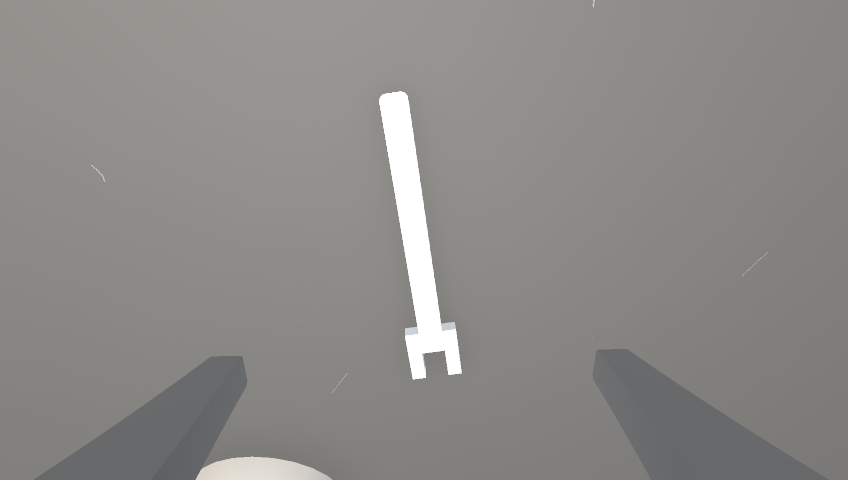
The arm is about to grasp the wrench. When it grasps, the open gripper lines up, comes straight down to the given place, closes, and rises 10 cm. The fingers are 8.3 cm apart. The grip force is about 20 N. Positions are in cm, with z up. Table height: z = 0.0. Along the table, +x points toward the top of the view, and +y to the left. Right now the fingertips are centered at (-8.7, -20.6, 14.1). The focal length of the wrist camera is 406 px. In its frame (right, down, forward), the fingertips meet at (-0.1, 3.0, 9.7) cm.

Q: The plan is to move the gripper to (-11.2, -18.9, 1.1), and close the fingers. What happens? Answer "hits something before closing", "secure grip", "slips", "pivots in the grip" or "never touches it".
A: never touches it
